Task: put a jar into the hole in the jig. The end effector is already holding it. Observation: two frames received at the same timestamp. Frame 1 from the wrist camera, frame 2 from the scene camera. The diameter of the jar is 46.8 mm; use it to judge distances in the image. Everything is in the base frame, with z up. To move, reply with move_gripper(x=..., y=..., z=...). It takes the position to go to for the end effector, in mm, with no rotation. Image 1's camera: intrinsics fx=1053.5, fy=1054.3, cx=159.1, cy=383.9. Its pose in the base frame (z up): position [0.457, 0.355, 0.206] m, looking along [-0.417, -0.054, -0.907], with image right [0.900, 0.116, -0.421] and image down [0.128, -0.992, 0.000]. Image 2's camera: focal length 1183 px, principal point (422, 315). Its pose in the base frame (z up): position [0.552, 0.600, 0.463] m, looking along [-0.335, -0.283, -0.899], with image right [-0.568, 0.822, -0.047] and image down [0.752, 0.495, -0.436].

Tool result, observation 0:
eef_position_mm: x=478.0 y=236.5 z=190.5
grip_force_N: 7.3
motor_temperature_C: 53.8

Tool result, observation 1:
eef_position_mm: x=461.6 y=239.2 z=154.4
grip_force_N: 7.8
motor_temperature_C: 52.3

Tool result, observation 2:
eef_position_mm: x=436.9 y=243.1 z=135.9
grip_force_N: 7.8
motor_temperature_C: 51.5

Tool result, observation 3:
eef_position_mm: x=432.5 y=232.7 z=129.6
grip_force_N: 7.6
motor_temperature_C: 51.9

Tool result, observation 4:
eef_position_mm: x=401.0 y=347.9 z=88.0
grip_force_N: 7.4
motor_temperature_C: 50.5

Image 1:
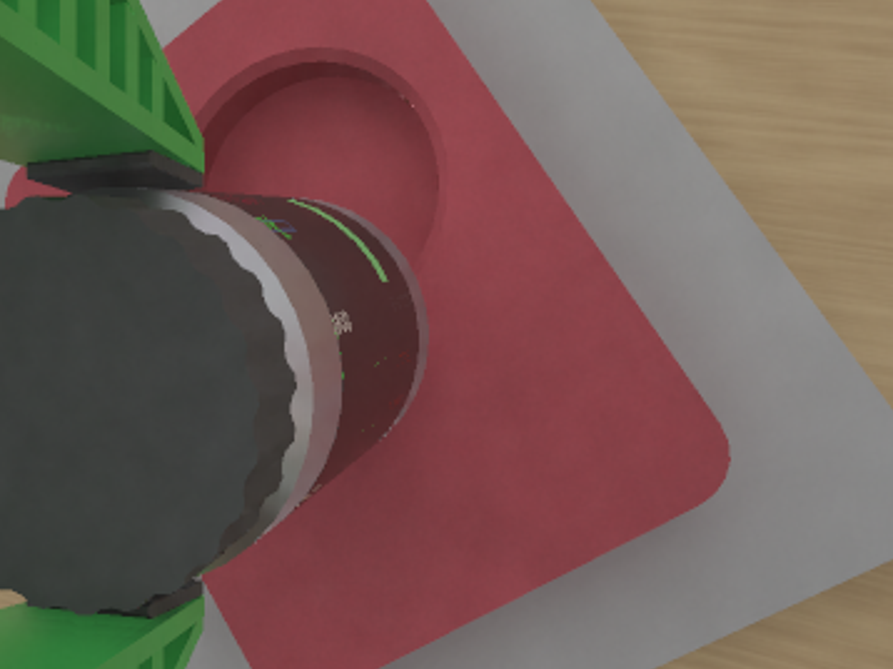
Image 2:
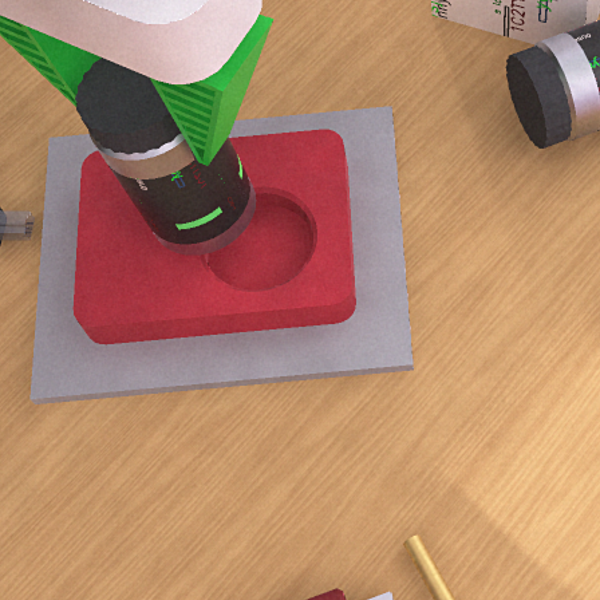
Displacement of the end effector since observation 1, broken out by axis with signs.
x=-60.6 y=108.7 z=-66.4
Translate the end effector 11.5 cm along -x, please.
move_gripper(x=286.0, y=347.9, z=88.0)
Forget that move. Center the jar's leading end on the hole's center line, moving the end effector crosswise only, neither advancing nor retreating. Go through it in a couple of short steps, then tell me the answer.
Now at x=401.0 y=347.9 z=88.0
Move by x=-3.6 y=25.1 z=0.0
x: 401.0 - 3.6 = 397.4
y: 347.9 + 25.1 = 373.0
z: 88.0 + 0.0 = 88.0
So: move_gripper(x=397.4, y=373.0, z=88.0)
